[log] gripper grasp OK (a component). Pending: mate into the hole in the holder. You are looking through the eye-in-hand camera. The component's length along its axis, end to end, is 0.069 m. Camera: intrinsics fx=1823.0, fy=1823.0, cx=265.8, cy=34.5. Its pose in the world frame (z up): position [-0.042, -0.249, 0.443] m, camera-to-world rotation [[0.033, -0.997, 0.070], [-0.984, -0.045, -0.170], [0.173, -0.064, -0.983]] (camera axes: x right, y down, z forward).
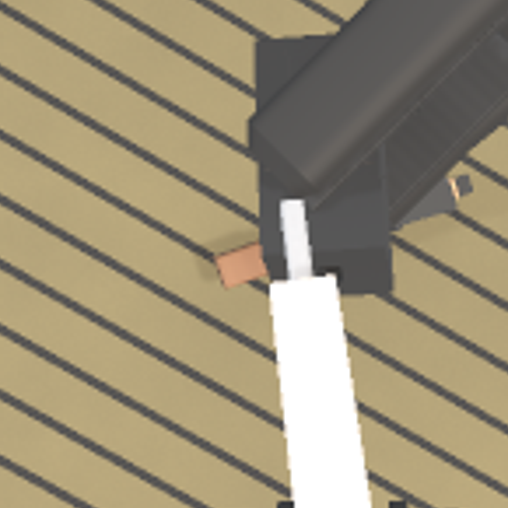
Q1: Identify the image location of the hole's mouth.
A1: (329, 274)
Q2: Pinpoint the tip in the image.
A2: (291, 207)
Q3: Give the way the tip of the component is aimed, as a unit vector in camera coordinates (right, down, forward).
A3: [-0.12, -0.92, 0.36]
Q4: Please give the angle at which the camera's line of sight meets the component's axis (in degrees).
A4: 74 degrees
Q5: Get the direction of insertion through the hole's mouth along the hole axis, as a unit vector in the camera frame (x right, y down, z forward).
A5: [-0.03, -0.90, 0.43]
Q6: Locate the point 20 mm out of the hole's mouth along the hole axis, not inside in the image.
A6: (339, 467)
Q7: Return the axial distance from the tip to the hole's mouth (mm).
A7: 2 mm
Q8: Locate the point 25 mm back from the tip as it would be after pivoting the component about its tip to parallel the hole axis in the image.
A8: (303, 487)
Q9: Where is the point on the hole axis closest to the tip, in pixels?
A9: (330, 295)
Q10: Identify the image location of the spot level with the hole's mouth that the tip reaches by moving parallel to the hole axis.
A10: (290, 184)
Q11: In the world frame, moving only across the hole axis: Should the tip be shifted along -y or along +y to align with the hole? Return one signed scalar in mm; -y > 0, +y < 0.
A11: 9
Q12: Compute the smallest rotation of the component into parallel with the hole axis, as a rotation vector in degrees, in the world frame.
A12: [-2, 3, -5]
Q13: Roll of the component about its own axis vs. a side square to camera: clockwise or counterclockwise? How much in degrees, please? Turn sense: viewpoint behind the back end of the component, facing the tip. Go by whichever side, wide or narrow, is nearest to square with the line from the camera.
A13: Can't tell exactly from this view: probably between 23 degrees clockwise and 5 degrees counterclockwise. I'd look again from closer, or from another side.
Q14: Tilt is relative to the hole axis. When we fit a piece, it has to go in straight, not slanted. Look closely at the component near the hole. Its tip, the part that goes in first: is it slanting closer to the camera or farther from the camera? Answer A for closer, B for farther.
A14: A
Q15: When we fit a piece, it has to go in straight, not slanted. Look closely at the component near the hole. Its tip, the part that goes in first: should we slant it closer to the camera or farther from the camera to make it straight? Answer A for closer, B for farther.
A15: B
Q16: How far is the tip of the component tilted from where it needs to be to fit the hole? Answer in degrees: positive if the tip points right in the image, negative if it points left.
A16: -5°
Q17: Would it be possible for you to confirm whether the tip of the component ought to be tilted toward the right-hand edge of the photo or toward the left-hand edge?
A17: It ought to be tilted toward the right-hand edge.
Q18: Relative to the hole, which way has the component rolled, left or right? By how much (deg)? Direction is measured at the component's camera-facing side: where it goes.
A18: Unclear from this view: probably between 13 degrees left and 15 degrees right. I'd look again from closer, or from another side.
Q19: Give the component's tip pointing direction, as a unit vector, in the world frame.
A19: [0.94, 0.10, -0.32]
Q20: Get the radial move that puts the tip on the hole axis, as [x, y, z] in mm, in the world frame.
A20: [-9.5, -9.0, -24.0]
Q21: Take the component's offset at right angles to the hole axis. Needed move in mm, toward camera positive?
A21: -27 mm
